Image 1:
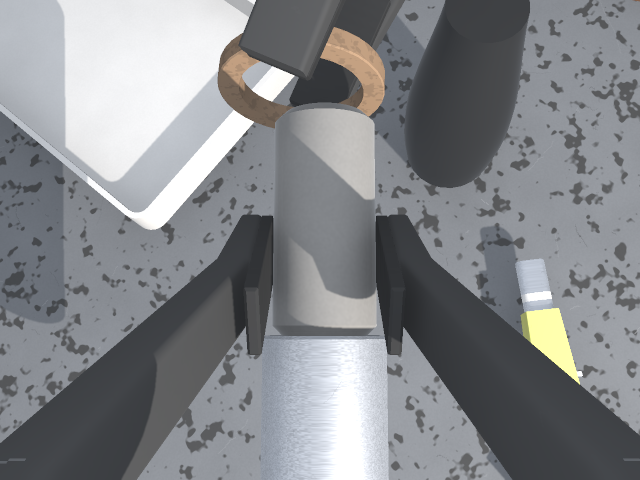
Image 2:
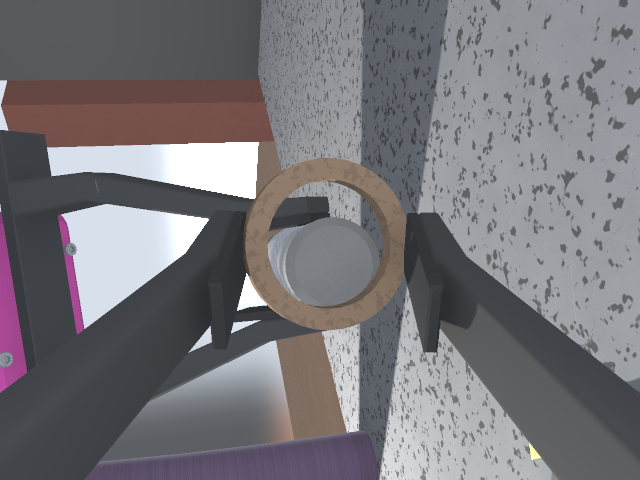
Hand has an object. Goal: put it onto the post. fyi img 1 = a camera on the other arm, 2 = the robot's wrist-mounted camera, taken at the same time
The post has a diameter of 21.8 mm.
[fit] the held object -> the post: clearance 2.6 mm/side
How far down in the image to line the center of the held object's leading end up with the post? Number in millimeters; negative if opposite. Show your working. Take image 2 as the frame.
Leading end at (324, 244), post at (334, 265)
Gap along the axis ≈ 4.9 mm
Pushed straight on, it lands at (322, 244)
Its miss has a component of 20.9 px up in the image
Scale that way ≈ 4.46 px/mm
Offset = 20.9 / 4.46 = 4.7 mm
So: 4.7
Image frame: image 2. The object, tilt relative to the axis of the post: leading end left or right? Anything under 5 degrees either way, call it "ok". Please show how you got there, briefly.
Leading end at (324, 244)
10 mm back along its center line: (339, 244)
If it were straight, that would be at (330, 243)
The difference has a component of 8.7 px right
At about 4.96 px/mm, that's 8.7 / 4.96 = 1.8 mm
Its tail end leans asin(1.8 / 10) = 10° that way, so its leading end points left
So: left
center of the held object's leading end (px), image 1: (301, 92)
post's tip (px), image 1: (324, 117)
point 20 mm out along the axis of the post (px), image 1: (324, 31)
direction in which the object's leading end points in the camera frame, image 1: [-0.04, 0.95, -0.31]
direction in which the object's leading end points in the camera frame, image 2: [-0.29, 0.00, 0.96]
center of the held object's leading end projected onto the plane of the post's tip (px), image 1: (301, 114)
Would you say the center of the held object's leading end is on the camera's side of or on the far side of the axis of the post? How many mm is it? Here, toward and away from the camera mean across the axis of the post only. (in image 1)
1.8 mm to the camera's side
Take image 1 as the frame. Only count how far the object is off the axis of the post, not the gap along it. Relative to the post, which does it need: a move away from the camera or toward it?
away
